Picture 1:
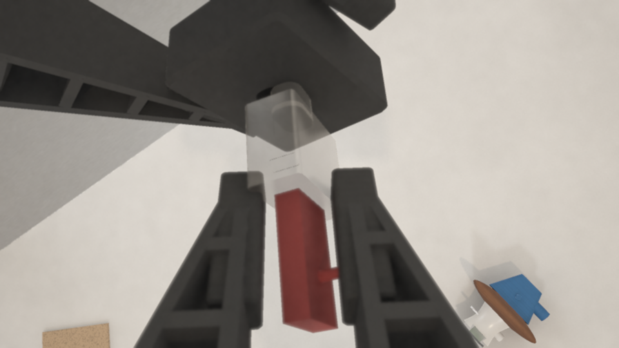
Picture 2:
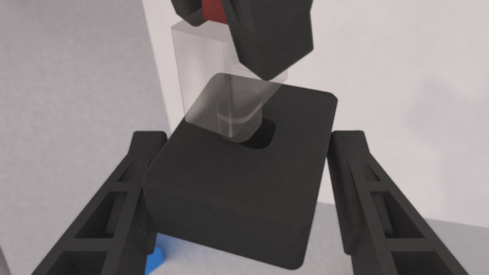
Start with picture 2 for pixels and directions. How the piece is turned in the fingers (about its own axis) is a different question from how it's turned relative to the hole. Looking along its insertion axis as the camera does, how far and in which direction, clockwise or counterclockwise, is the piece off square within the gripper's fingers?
It's 24.5° counterclockwise off square in the fingers.

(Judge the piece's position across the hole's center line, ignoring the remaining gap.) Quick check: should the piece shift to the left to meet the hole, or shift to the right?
It should shift to the right.

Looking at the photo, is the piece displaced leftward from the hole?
Yes

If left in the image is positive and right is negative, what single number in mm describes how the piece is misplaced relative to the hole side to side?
+4 mm

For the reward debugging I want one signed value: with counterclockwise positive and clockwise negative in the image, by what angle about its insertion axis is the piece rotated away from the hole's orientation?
-13.0°

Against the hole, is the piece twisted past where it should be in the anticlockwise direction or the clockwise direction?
clockwise

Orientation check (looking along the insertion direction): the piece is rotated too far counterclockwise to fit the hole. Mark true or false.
False

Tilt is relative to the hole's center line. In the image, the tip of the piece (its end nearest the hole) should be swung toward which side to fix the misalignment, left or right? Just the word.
left

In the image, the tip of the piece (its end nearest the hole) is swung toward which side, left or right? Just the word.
right

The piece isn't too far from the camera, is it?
Yes, it is.
